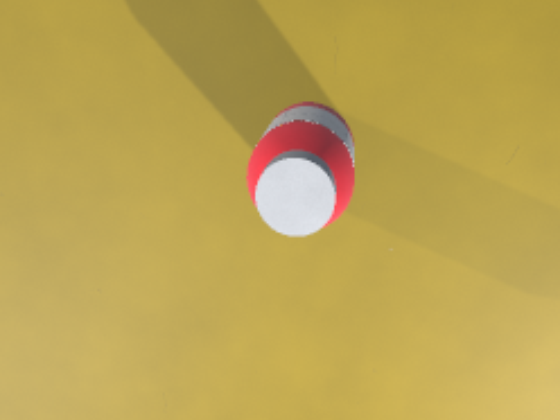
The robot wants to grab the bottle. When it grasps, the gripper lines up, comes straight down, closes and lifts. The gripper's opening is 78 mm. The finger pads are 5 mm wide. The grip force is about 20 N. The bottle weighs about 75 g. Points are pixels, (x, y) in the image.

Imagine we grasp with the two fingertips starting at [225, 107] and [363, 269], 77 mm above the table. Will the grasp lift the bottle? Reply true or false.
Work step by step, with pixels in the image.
Way in: clear.
The fingers overlap it by 15 mm from their tips.
Width at the pads: 27 mm
Once gripped, the pads press on it head-on.
Weight: about 75 g
Center of mass: [304, 166], 1 mm horizontally from the middle of where it's gripped
The pads can hold that.
Answer: true
